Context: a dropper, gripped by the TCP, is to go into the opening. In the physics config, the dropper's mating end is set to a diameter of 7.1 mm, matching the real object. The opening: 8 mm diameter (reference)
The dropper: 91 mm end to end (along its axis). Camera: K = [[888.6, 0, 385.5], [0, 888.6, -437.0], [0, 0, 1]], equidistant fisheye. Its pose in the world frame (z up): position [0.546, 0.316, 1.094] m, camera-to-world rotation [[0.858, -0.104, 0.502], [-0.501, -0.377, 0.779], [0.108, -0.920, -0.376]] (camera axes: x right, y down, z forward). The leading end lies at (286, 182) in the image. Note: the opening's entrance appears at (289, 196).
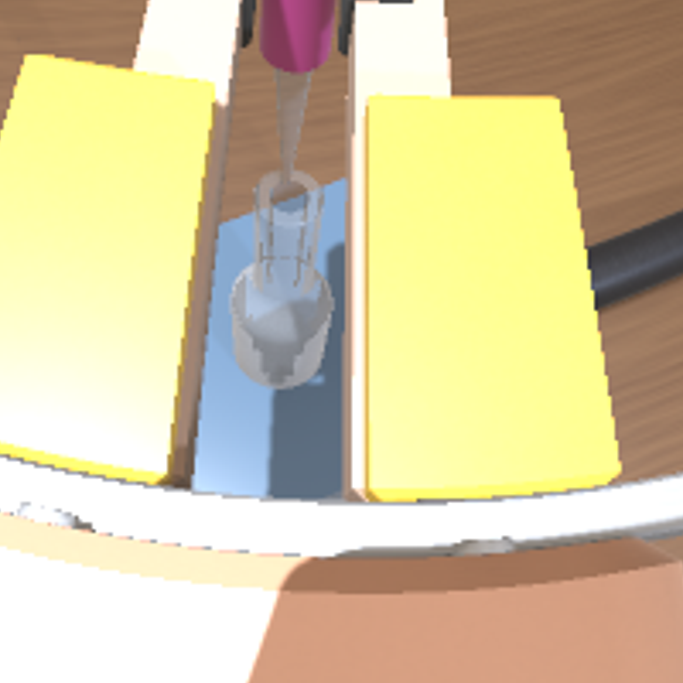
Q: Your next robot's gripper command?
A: Swing the dropper's back end 2.2° toward the viewer, pivoting on its leading end. Shift the dropper 1 mm to the right and 3 mm toward the viewer. Then slide it straight in.
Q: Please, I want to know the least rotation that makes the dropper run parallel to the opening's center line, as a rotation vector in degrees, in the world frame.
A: [2, -1, 0]
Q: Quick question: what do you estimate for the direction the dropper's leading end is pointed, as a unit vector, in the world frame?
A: [-0.02, -0.03, -1.00]
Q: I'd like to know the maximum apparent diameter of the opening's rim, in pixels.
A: 40
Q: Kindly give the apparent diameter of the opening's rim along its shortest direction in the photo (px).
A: 32
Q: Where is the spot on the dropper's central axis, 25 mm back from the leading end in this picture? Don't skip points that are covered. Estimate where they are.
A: (290, 119)
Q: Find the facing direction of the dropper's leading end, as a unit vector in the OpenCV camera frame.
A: [-0.11, 0.93, 0.34]
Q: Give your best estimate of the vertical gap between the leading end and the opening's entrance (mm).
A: 0
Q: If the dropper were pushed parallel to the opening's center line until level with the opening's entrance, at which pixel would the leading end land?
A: (286, 182)
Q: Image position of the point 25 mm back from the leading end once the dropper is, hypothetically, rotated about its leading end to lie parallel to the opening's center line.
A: (290, 123)
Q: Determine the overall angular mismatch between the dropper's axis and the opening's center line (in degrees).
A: 2.2
